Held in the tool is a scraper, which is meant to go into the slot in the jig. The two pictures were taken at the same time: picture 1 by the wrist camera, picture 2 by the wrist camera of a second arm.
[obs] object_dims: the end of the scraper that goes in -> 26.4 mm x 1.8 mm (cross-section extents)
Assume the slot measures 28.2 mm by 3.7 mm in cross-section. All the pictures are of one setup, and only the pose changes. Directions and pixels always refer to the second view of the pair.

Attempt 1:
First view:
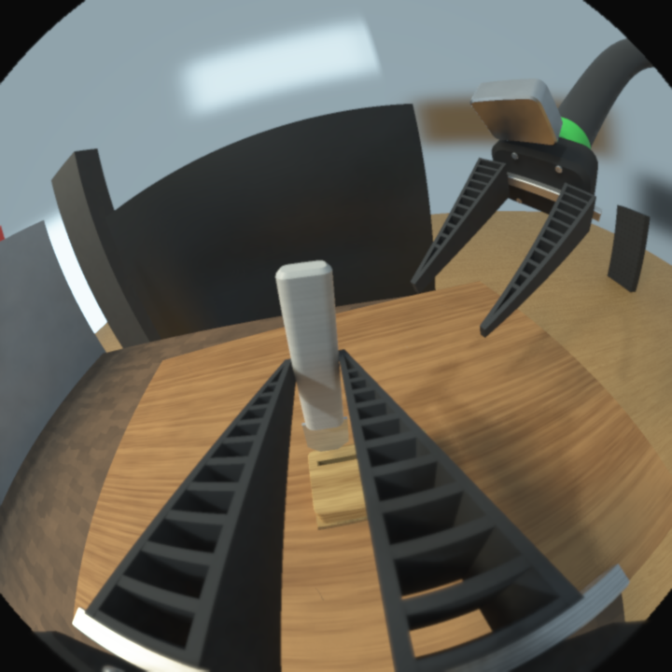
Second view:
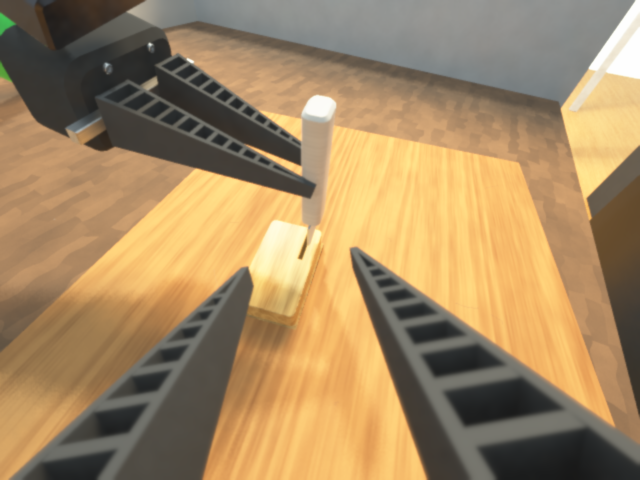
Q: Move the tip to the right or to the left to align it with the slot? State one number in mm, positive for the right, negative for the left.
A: -6.2
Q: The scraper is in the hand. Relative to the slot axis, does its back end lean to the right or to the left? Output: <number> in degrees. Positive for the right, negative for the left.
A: 1
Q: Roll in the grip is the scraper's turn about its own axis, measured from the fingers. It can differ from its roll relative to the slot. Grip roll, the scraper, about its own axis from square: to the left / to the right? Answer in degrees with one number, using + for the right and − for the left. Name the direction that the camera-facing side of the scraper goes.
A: 3
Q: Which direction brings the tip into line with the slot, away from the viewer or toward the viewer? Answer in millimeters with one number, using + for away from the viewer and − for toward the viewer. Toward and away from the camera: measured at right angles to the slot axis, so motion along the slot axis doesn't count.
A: -3.6
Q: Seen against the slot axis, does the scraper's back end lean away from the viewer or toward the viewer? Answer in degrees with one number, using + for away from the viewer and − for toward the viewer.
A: -3
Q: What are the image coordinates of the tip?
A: [311, 238]
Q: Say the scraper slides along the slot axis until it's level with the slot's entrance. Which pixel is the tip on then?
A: [311, 242]
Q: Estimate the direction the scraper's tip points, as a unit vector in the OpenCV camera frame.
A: [-0.06, 0.55, 0.83]

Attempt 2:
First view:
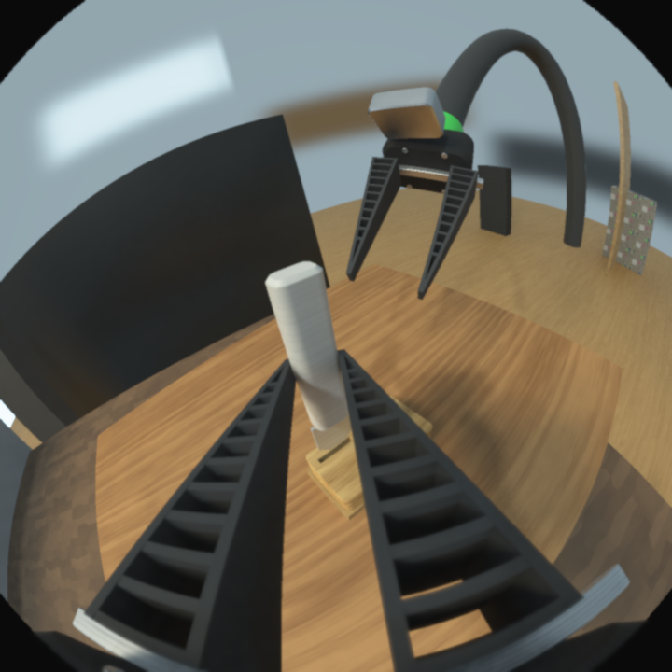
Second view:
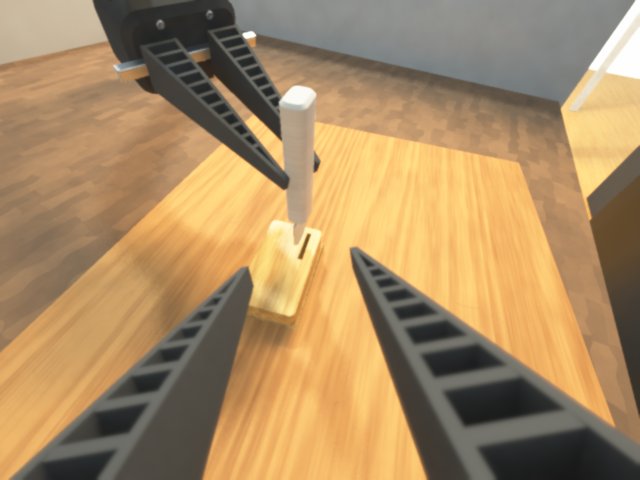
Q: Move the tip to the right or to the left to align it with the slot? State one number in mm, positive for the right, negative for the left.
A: 3.4
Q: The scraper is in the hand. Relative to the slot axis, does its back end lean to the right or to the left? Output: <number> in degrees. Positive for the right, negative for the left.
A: 0
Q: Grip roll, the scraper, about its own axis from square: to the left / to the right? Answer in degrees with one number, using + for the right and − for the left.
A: 29
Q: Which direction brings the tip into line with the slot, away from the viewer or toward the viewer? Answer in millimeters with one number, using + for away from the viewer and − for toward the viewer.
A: -0.2
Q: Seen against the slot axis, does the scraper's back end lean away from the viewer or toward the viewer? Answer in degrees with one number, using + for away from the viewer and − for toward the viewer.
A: 0
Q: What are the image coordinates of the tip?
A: [300, 238]
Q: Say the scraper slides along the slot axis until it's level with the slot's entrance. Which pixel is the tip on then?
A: [300, 245]
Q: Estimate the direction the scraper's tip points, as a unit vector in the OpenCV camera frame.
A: [-0.04, 0.60, 0.80]

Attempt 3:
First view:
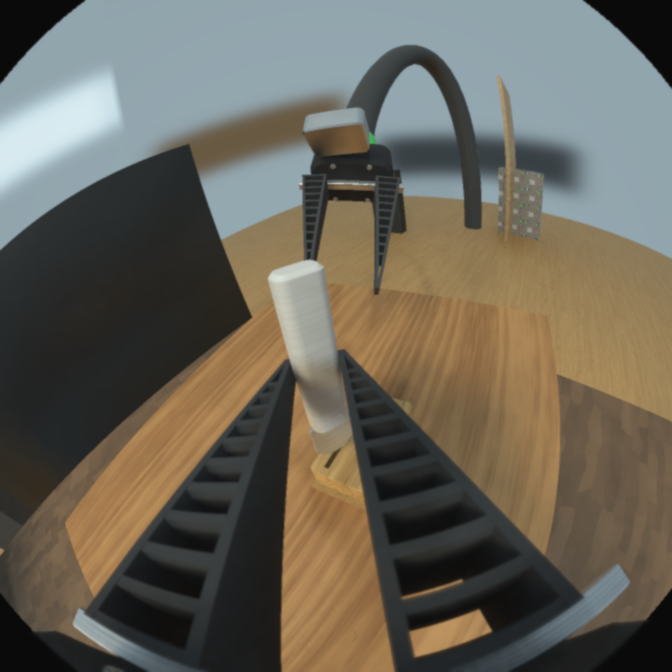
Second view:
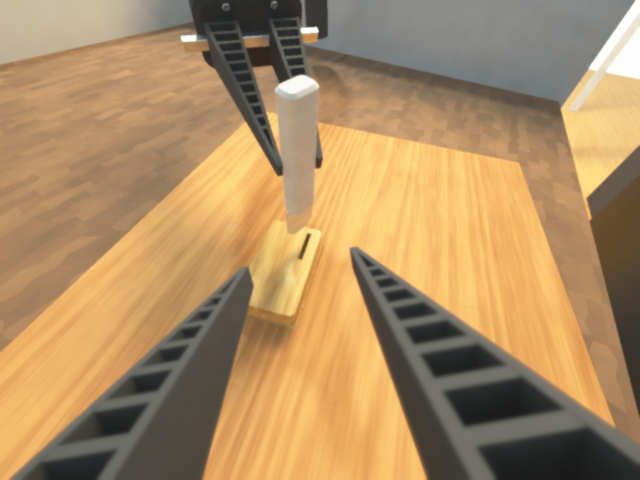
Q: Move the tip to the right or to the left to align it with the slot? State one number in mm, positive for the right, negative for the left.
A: 3.8
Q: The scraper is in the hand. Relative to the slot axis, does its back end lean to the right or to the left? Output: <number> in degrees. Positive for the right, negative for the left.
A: 0
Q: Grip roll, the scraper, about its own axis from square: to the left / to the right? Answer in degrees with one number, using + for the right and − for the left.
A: 27
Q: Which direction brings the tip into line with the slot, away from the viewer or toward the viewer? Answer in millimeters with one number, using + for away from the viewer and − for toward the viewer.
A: -6.5
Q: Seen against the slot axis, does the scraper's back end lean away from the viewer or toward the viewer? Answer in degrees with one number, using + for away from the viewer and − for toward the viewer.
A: -2
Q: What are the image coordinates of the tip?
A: [300, 229]
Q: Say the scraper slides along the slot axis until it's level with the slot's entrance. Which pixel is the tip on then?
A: [300, 239]
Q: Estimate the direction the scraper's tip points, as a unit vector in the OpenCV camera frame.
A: [-0.05, 0.57, 0.82]

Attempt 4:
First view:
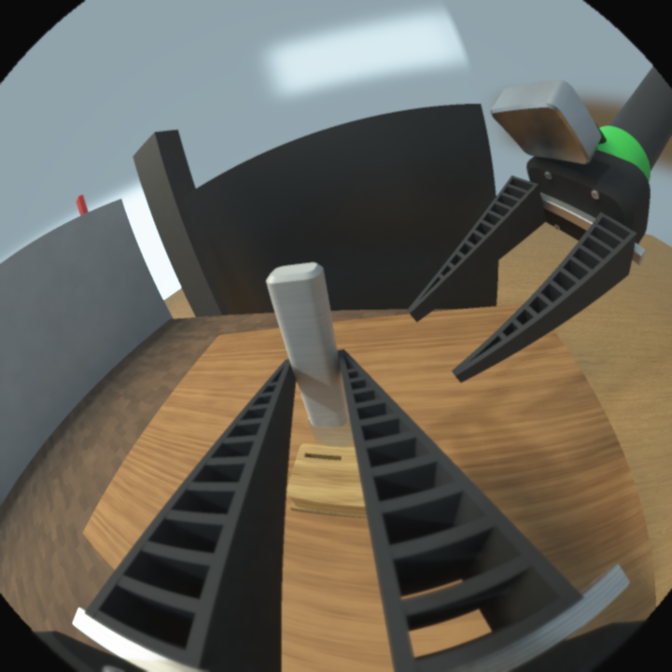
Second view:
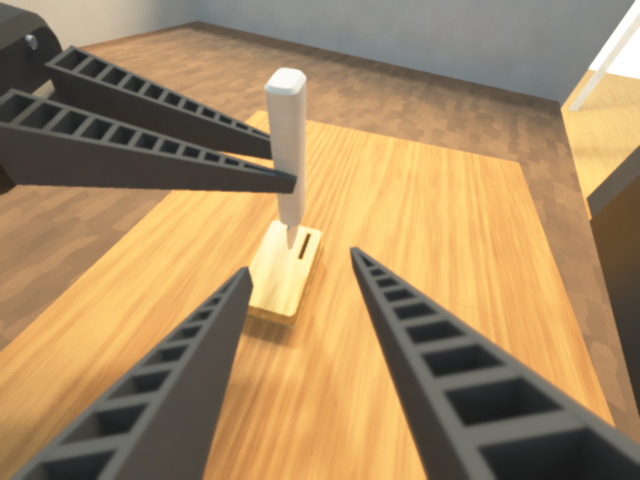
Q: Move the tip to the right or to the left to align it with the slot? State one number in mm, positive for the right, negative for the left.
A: 8.5
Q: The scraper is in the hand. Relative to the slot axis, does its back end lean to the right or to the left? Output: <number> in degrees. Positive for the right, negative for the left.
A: 0
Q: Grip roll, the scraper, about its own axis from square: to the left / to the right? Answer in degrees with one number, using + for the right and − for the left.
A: -13
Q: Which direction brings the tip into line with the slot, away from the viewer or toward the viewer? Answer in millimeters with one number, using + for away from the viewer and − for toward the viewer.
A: 12.8
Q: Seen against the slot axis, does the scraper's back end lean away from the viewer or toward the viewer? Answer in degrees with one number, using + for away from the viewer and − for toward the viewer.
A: 0
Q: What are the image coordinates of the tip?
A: [294, 241]
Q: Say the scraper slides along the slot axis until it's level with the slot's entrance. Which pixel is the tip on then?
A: [295, 258]
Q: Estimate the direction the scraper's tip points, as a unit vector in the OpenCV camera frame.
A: [-0.04, 0.59, 0.80]

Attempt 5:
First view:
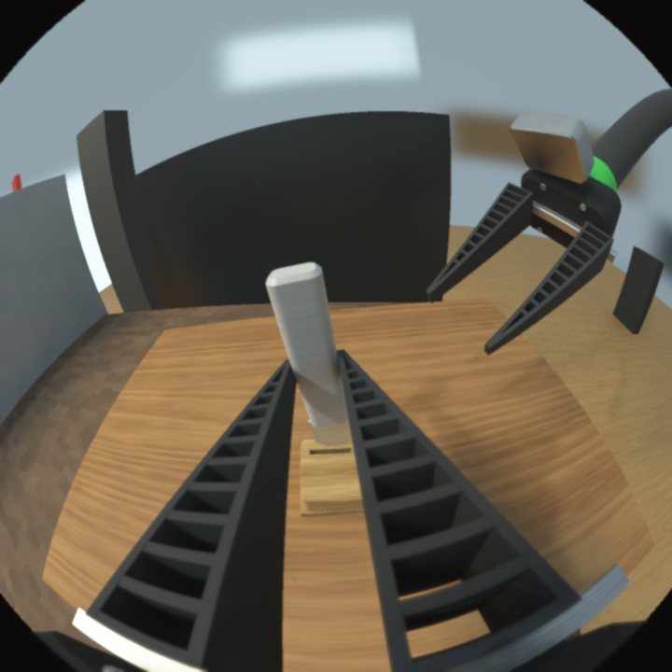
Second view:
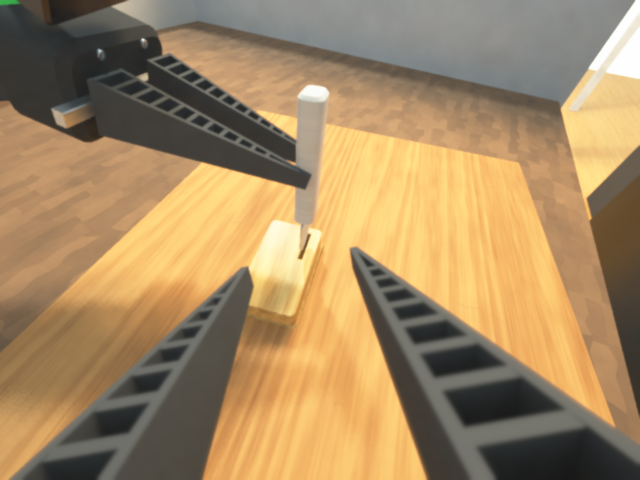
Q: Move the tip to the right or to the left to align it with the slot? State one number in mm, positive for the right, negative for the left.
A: 0.7
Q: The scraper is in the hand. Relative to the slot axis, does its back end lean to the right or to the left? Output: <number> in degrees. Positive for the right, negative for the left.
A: 3
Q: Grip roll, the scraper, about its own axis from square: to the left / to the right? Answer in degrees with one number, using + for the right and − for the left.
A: 0
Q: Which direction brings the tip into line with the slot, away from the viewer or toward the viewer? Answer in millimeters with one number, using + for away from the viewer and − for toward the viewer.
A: 4.3
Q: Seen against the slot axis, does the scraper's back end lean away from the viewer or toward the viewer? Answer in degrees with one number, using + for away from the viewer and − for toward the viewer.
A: 9
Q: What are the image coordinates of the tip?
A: [303, 245]
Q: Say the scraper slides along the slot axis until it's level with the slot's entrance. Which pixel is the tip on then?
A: [303, 249]
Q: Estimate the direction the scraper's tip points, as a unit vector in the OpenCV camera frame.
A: [-0.09, 0.71, 0.70]
